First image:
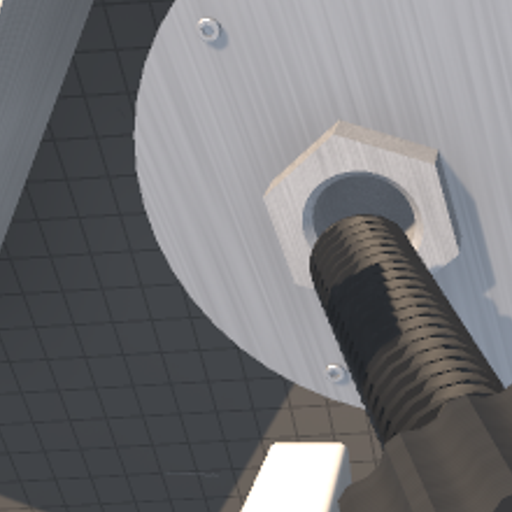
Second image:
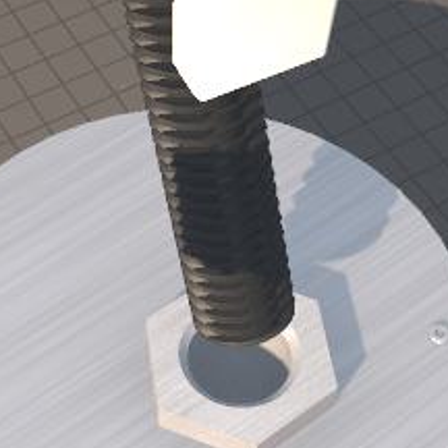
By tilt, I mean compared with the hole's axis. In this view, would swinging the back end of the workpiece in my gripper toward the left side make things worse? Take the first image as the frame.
No

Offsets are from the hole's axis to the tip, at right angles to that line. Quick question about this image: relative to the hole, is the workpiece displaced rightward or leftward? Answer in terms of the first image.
It's displaced rightward.

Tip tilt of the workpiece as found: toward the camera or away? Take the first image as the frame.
As found, the tip is tilted 9° away from the camera.

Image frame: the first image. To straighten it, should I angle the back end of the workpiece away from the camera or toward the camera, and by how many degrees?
Away from the camera, 9 degrees

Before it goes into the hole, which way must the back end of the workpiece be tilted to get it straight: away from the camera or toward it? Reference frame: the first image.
The back end must be tilted 9° away from the camera.
